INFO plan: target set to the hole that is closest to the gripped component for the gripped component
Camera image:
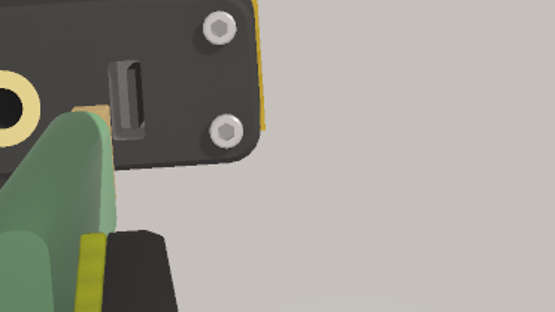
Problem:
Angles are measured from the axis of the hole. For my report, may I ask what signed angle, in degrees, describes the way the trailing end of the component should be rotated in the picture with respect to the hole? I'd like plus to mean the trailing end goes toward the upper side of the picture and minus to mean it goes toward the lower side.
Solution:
+3°
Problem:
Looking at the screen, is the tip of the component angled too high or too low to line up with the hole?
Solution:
Too high
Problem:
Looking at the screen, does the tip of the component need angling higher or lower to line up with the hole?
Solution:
Lower
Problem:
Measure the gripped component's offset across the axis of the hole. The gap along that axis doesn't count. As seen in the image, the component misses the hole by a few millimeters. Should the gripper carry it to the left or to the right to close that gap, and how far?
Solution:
To the left, 0.8 mm
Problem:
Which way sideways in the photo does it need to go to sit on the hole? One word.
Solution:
left
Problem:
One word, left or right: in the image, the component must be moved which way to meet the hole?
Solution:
left
